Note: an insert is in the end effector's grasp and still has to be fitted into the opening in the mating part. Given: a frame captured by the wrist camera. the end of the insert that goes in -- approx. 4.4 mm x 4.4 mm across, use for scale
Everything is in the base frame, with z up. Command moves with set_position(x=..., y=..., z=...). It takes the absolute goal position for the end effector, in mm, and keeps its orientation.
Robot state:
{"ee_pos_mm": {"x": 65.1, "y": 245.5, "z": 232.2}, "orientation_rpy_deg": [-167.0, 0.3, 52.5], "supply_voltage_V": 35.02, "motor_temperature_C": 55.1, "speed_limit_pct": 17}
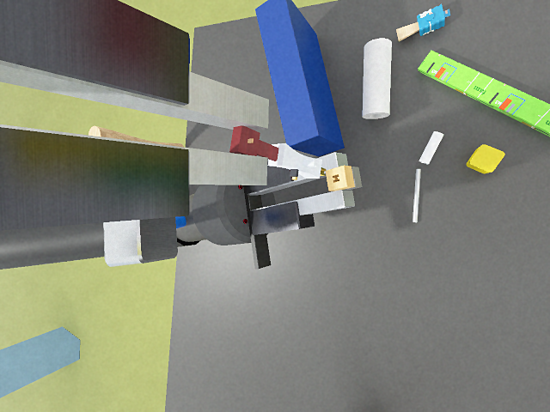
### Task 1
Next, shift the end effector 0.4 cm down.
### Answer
set_position(x=65.1, y=245.5, z=228.2)
